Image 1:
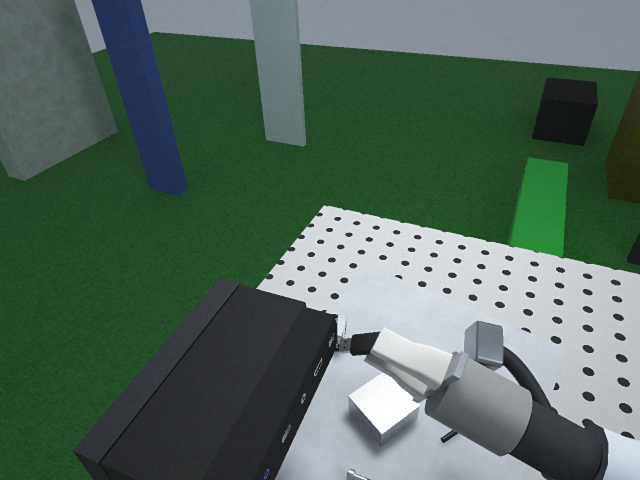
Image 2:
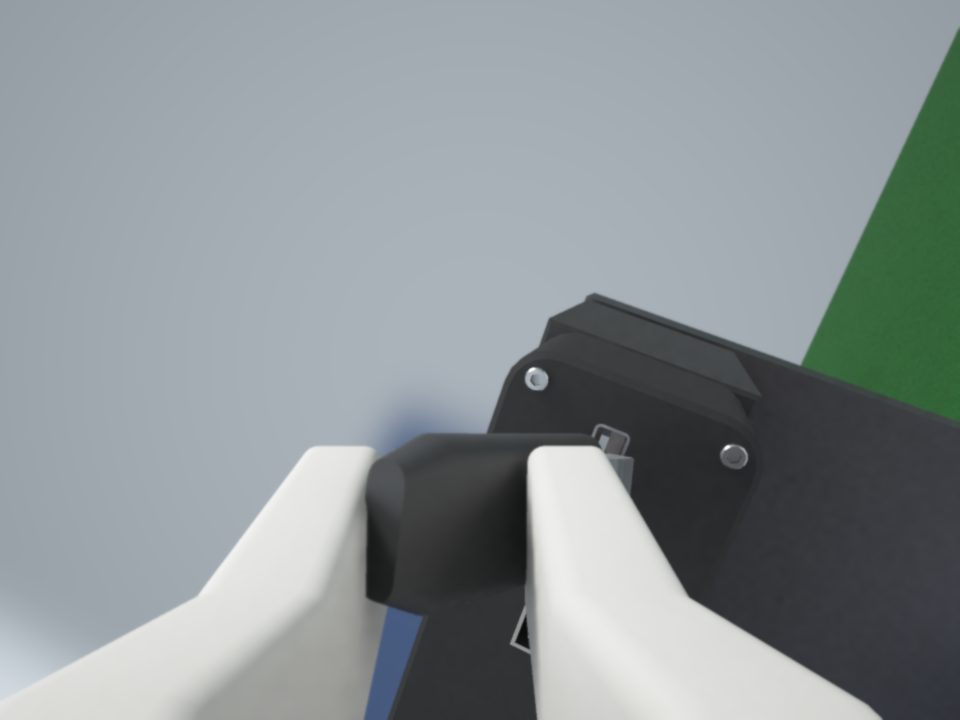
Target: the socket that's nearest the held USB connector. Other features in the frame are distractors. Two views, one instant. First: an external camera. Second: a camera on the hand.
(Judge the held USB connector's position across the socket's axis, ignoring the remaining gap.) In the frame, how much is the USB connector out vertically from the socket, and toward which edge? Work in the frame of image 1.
2.9 mm, toward the bottom edge
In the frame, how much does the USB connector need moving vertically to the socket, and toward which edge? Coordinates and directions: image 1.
2.9 mm, toward the top edge
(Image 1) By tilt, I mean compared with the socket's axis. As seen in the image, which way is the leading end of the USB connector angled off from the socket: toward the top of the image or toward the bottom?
bottom
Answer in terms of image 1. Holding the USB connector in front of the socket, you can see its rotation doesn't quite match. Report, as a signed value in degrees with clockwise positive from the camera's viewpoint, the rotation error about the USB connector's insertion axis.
-18 degrees
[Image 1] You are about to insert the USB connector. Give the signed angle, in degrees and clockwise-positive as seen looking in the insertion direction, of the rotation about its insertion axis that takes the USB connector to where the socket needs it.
+18°
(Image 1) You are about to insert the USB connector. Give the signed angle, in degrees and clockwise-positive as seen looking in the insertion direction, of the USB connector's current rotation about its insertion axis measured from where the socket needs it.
-18°
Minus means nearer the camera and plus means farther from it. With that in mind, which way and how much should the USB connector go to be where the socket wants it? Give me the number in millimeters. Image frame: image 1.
-2.8 mm
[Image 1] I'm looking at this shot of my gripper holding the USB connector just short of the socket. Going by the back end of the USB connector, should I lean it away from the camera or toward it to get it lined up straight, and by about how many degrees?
Away from the camera, 19°
